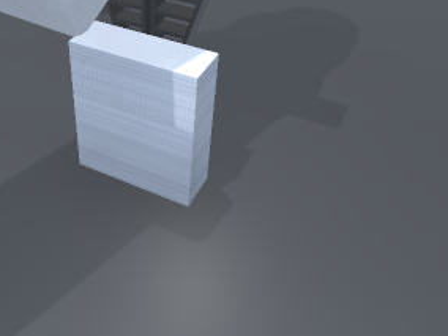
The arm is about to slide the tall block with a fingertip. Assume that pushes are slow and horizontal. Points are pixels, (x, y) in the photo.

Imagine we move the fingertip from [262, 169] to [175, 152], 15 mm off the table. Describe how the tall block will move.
It slides along with almost no turn.

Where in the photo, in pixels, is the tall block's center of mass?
[142, 114]

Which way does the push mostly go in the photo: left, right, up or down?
left
